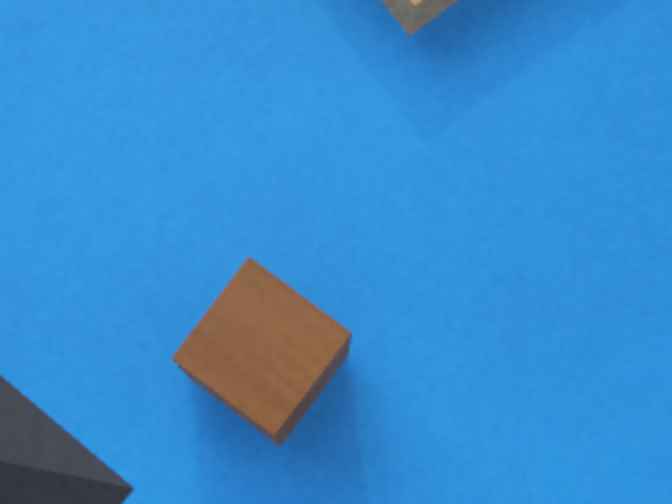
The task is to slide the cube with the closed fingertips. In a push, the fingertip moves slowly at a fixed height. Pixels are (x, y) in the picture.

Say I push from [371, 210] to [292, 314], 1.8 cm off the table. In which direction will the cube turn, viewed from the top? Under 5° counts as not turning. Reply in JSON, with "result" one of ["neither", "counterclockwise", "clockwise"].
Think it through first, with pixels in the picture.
In the picture, it goes mostly down.
The center of mass is at [265, 357]. Projected to the push's height, it's at [263, 352].
The push's line passes through the center of mass.
Pushing down, through the center of mass, slides it with almost no turn.
Answer: {"result": "neither"}
